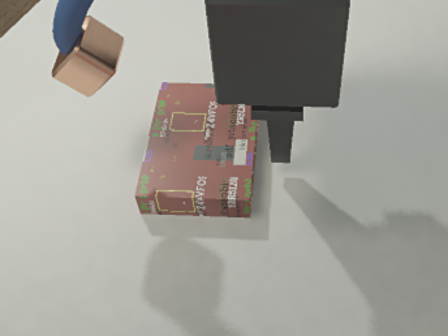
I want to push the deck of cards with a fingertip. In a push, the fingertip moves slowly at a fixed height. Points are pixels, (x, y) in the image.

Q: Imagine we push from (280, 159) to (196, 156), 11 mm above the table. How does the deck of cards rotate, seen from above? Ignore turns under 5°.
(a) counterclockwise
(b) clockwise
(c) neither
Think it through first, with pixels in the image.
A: In the image, it goes mostly left.
The center of mass is at (203, 146).
The push's line passes below the center of mass.
Pushing left, below the center of mass, turns it clockwise.
Answer: b
